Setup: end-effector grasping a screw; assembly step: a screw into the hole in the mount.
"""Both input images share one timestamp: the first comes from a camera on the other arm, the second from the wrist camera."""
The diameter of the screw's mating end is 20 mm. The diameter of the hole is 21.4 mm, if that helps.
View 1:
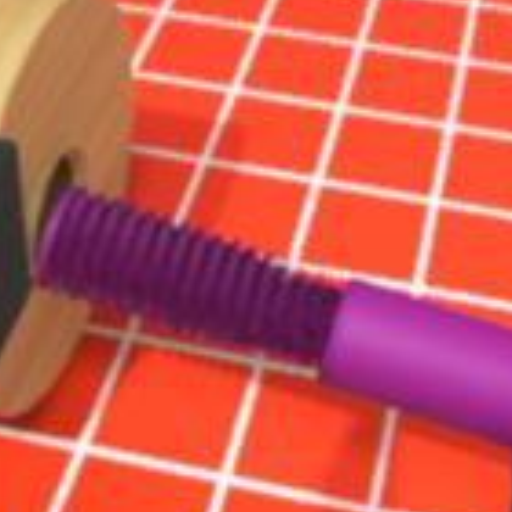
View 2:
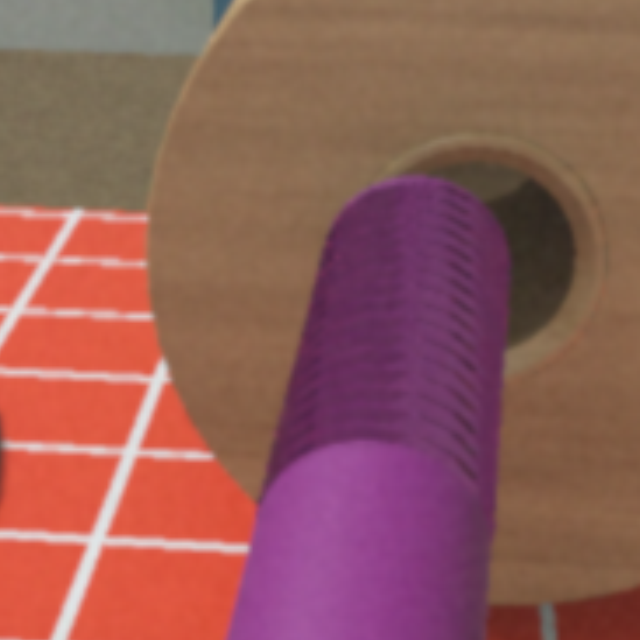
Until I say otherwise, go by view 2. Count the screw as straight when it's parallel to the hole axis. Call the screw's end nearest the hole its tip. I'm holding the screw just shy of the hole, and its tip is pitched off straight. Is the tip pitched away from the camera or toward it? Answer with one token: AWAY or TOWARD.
TOWARD
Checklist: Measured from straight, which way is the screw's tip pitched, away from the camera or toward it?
The tip is pitched 8° toward the camera.
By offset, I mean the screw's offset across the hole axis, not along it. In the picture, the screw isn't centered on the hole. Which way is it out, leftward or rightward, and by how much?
Leftward, 6.1 mm
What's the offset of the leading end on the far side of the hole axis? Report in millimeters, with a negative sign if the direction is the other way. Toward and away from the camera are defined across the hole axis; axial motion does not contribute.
-1.1
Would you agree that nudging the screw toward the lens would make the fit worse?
Yes
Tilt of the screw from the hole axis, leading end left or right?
Right
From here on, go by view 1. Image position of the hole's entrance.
(62, 214)
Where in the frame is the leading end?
(56, 235)
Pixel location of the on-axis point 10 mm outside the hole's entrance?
(114, 224)
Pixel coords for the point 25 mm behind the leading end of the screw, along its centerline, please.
(189, 280)
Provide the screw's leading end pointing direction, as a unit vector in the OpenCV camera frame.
[-0.95, -0.30, 0.10]
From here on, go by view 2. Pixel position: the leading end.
(415, 260)
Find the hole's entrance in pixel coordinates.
(473, 267)
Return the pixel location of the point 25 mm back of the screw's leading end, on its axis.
(397, 379)
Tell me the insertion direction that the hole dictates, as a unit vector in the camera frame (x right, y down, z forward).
[0.12, -0.46, 0.88]
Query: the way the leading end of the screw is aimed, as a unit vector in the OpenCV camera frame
[0.15, -0.58, 0.80]
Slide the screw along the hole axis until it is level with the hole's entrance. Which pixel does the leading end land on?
(415, 256)
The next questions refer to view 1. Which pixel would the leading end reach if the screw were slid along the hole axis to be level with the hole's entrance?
(49, 234)
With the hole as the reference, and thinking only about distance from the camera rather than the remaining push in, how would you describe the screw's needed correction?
Further from the camera
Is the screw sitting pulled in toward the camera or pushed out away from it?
Pulled in toward the camera, 4.8 mm.
